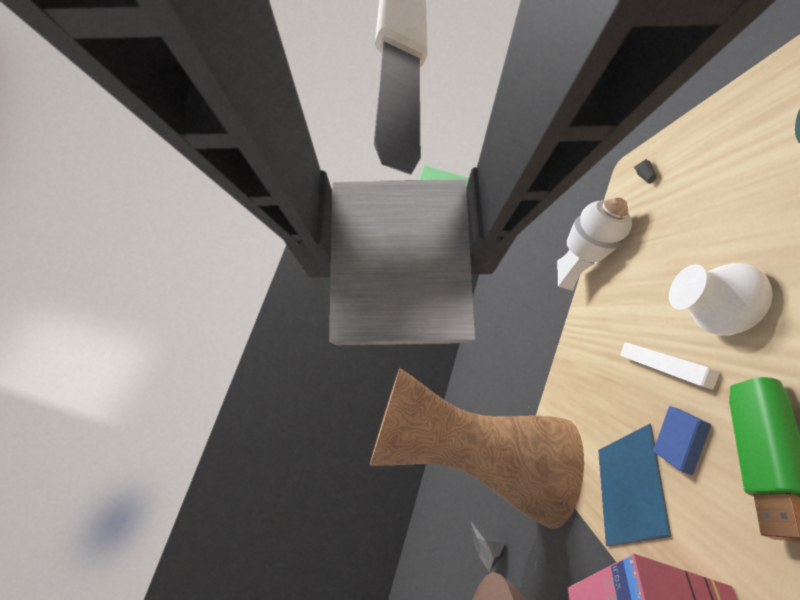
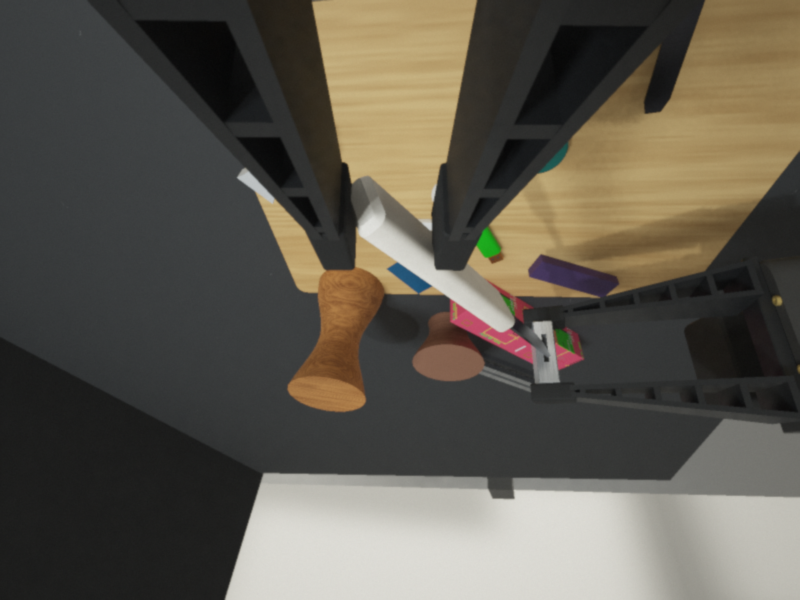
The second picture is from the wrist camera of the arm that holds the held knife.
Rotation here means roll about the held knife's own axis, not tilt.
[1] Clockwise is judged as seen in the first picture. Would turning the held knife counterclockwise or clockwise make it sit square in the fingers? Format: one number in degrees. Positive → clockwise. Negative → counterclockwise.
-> -20

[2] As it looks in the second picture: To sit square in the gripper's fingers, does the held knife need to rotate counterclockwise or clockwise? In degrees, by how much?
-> 20 deg clockwise

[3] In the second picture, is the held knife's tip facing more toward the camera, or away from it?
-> away
